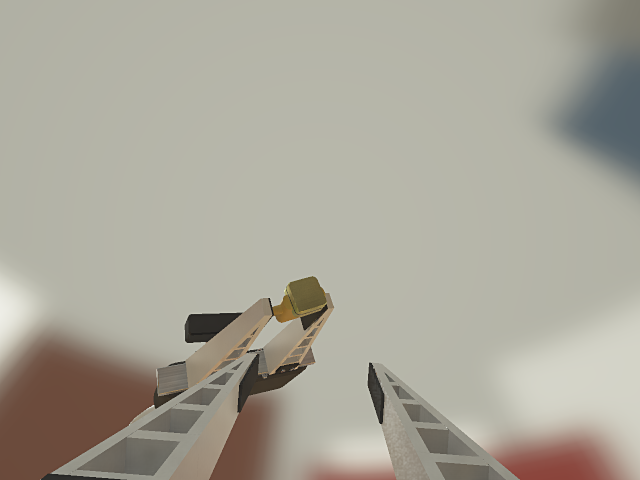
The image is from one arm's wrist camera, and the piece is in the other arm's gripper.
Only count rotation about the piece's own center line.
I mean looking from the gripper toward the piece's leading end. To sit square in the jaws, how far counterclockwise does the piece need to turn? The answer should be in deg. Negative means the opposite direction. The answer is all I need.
8
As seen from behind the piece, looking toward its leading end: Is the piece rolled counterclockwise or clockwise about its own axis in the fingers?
clockwise
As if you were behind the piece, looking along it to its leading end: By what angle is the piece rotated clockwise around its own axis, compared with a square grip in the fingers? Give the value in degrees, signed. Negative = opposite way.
8
